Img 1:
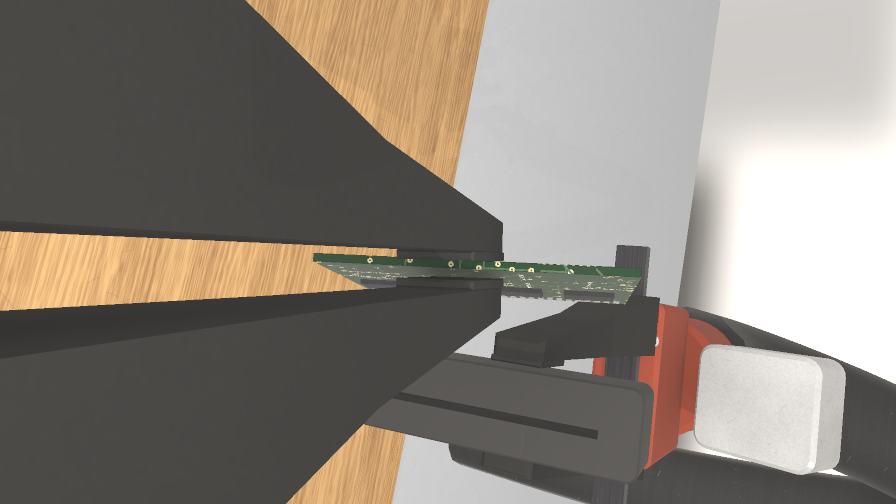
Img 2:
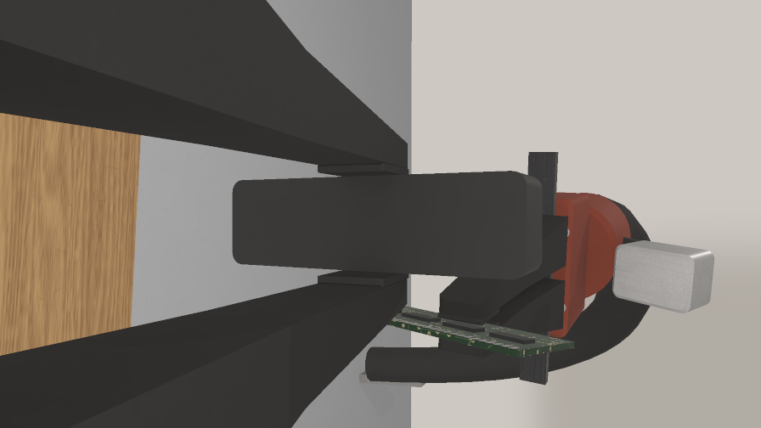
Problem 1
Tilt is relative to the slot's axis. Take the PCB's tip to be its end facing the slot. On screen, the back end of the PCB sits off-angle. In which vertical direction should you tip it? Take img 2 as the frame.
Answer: Up

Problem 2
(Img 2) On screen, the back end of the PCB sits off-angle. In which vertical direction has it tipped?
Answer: Down

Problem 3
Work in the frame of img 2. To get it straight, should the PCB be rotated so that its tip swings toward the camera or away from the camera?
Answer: Toward the camera

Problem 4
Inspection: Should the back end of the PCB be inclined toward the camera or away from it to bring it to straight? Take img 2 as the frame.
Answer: The back end should be inclined 11° away from the camera.

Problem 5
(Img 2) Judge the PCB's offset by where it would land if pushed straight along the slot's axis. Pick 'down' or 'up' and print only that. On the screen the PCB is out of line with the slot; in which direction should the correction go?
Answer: up

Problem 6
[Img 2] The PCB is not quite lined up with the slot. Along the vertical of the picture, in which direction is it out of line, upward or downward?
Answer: Downward

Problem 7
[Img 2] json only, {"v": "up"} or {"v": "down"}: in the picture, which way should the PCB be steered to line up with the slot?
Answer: {"v": "up"}
